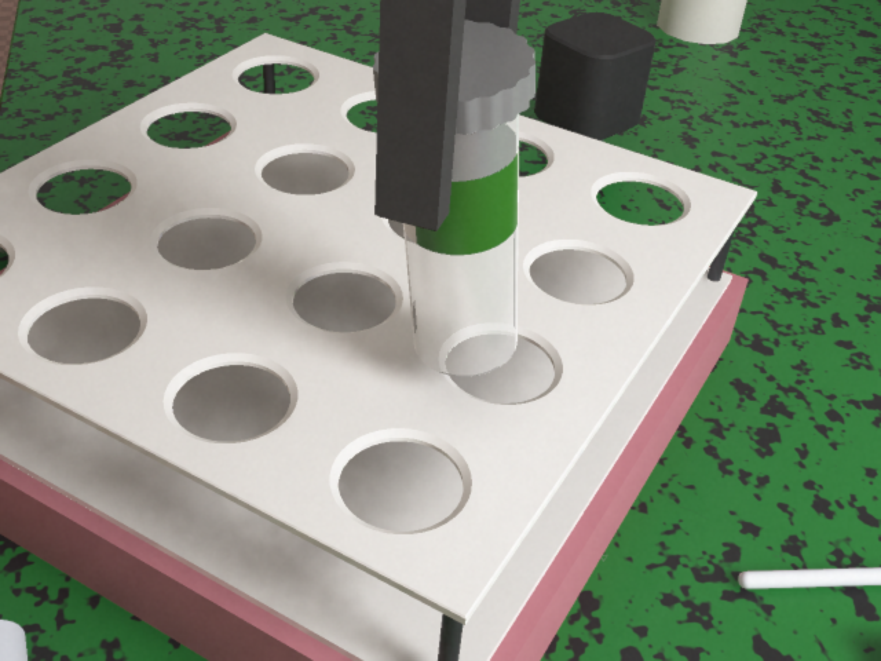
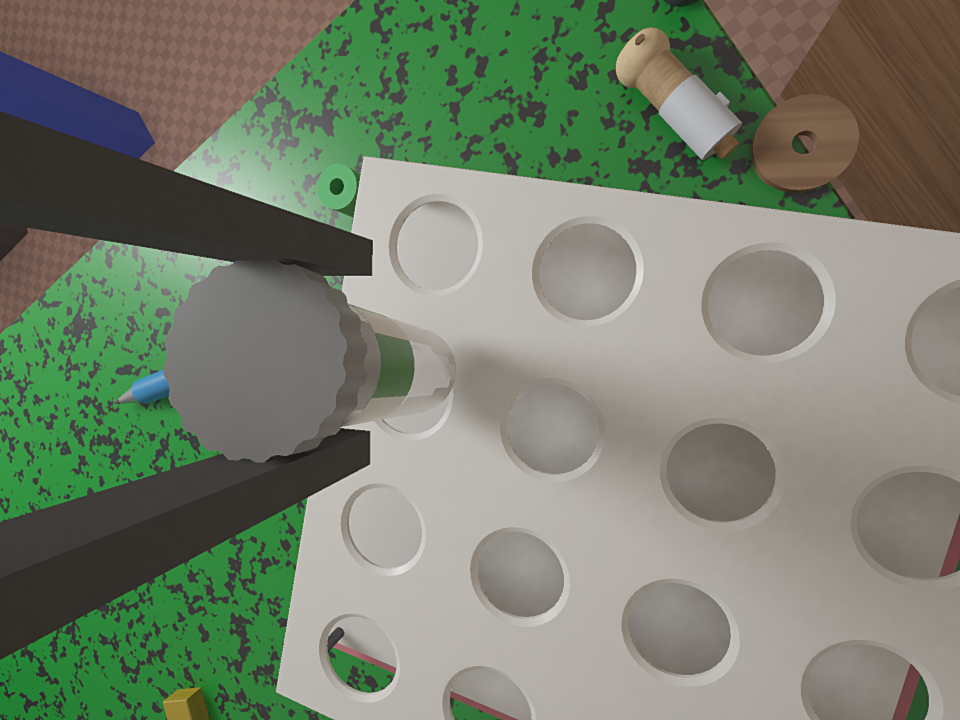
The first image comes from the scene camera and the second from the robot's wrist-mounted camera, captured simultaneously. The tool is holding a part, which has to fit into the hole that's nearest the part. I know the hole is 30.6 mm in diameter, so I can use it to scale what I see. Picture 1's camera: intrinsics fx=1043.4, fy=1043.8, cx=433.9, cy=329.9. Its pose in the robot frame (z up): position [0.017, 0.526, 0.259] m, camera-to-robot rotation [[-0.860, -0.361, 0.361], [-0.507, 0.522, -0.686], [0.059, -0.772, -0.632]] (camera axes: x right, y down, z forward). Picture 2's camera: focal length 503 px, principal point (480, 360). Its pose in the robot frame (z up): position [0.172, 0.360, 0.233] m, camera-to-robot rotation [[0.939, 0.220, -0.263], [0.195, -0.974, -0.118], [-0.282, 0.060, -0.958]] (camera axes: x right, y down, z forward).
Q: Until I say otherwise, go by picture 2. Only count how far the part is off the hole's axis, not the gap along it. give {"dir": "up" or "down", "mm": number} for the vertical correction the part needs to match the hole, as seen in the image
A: {"dir": "down", "mm": 6.5}
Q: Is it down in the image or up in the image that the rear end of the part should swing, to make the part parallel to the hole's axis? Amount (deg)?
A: 5° down
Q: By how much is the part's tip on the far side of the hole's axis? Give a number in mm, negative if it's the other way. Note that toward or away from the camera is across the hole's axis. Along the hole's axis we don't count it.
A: -10.4
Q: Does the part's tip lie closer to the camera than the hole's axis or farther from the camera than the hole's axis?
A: closer
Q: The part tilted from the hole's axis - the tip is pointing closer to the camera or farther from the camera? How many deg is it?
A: 6° farther
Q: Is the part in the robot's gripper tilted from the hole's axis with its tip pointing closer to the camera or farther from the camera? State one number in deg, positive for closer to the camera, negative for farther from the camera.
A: -6
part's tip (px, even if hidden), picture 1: (465, 341)
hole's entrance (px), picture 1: (500, 361)
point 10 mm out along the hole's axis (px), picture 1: (504, 334)
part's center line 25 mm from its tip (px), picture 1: (462, 270)
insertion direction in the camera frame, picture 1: [-0.06, 0.77, 0.63]
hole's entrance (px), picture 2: (407, 392)
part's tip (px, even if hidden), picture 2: (416, 370)
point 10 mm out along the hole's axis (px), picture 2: (394, 396)
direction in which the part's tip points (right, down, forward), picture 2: [0.20, 0.05, 0.98]
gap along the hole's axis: 11.3 mm
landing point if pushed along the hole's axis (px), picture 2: (429, 368)
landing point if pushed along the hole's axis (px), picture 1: (462, 373)
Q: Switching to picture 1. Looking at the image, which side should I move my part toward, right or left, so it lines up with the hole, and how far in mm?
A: Right, 10.1 mm
